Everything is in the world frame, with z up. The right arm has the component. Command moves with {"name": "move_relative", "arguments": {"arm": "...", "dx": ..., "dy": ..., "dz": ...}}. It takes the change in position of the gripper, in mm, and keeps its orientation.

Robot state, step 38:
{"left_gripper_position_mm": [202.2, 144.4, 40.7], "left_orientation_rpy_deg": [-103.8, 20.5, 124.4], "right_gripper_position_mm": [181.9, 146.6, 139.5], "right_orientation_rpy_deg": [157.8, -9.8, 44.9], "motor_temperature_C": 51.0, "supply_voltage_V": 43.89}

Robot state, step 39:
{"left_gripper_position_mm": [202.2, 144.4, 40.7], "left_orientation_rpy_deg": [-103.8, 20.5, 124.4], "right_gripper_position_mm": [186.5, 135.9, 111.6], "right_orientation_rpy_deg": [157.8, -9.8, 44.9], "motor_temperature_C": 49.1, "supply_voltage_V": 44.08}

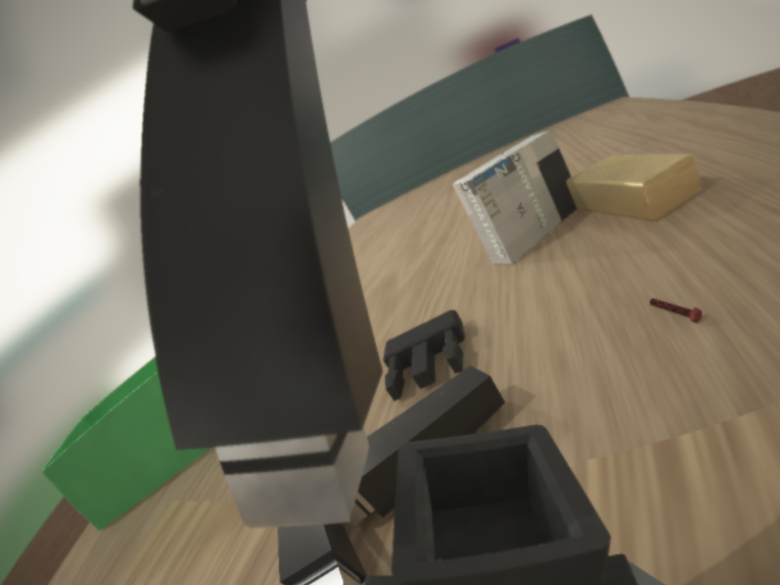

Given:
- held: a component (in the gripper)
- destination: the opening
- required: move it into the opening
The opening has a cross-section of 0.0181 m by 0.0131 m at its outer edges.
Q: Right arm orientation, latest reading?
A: [157.8, -9.8, 44.9]
